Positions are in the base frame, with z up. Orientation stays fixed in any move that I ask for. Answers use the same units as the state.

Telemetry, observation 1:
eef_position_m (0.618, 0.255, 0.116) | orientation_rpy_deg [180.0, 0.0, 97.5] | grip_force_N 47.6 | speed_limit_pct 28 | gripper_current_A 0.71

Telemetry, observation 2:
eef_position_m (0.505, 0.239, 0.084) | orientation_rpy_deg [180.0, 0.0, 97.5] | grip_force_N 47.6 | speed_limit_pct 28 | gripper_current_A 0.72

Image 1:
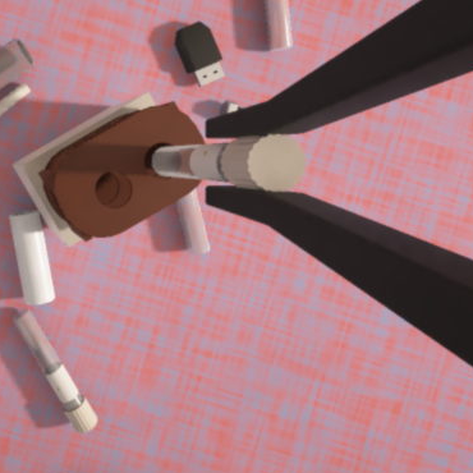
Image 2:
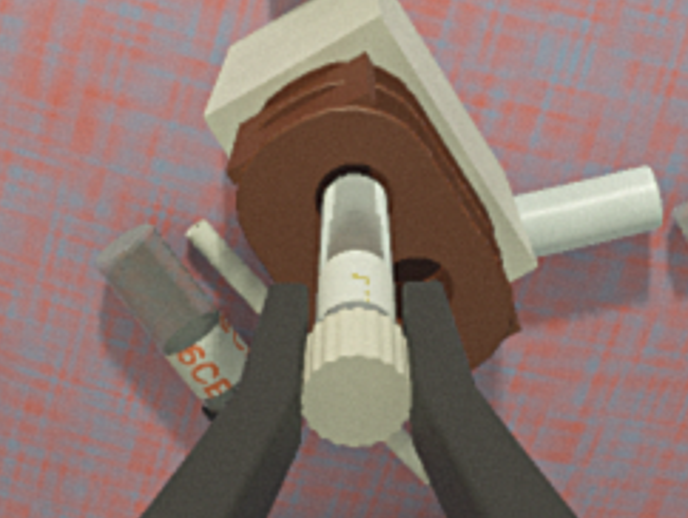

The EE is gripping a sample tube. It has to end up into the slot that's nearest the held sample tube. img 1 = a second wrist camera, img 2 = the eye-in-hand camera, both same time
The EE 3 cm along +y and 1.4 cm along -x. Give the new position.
(0.491, 0.269, 0.084)
